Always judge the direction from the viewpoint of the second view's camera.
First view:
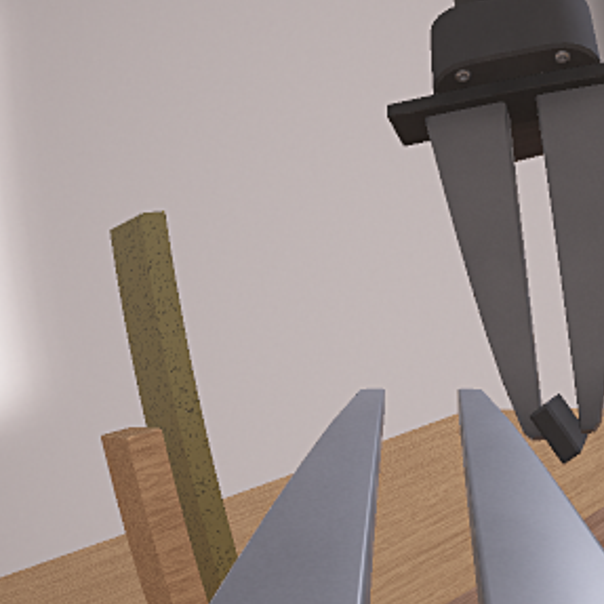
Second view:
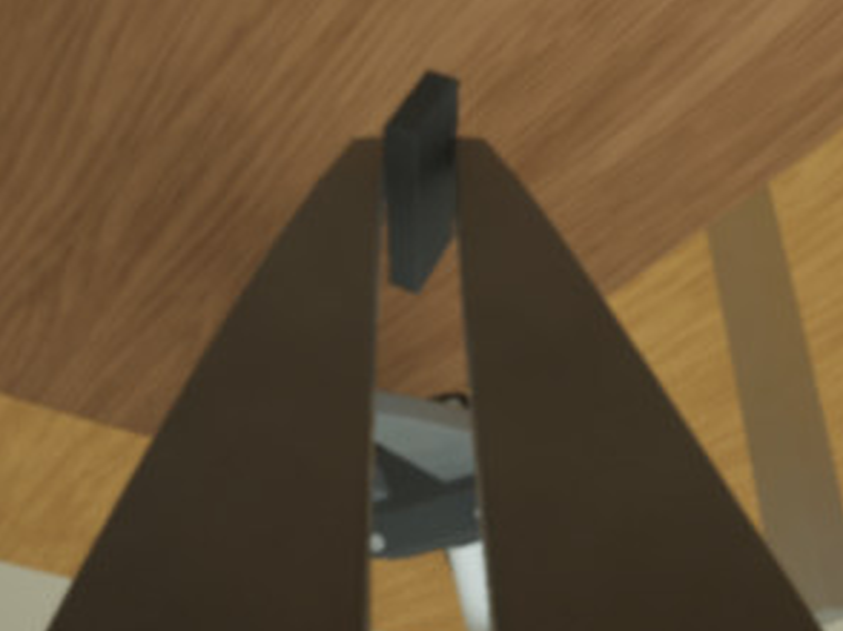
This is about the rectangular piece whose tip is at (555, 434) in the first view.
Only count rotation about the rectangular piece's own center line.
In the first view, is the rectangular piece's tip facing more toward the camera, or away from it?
Toward
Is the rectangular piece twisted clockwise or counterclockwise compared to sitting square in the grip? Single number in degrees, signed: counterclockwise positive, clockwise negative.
-27
